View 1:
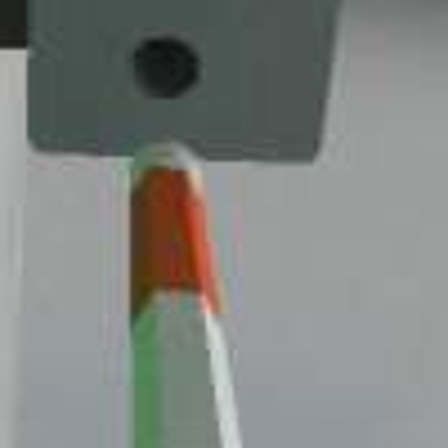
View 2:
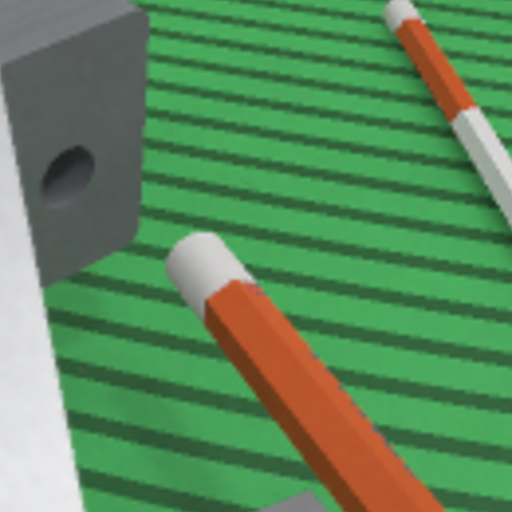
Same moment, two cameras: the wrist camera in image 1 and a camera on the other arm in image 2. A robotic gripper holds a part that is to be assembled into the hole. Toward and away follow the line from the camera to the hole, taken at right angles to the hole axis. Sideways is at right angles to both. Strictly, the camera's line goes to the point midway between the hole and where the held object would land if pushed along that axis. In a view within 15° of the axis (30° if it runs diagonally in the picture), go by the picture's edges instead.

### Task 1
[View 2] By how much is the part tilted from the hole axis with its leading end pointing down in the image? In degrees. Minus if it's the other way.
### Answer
-13
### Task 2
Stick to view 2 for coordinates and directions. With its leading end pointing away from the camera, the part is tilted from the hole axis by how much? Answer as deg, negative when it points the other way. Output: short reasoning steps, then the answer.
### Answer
If it were straight, the part would be seen about 58° from end-on
It's seen about 46° from end-on
Its rear end leans 58 - 46 = 12° towards the camera, so its leading end points away from the camera
So: 12
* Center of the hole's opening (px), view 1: (163, 68)
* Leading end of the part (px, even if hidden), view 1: (163, 171)
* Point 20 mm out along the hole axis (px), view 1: (163, 133)
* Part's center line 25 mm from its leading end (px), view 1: (167, 221)
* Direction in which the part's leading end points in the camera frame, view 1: [-0.11, -0.43, 0.90]
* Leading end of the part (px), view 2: (191, 254)
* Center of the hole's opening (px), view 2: (67, 177)
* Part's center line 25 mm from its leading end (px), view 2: (267, 351)
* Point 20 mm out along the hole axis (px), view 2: (147, 232)
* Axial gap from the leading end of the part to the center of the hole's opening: 29.0 mm
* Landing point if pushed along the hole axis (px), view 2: (72, 174)
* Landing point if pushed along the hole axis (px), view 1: (164, 74)
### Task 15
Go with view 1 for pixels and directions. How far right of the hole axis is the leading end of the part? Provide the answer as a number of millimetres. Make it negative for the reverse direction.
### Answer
0.1
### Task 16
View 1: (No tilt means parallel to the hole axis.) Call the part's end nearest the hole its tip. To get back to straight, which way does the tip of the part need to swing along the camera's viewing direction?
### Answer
Toward the camera
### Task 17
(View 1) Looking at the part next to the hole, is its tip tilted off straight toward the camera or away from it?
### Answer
Its tip is tilted off away from the camera.
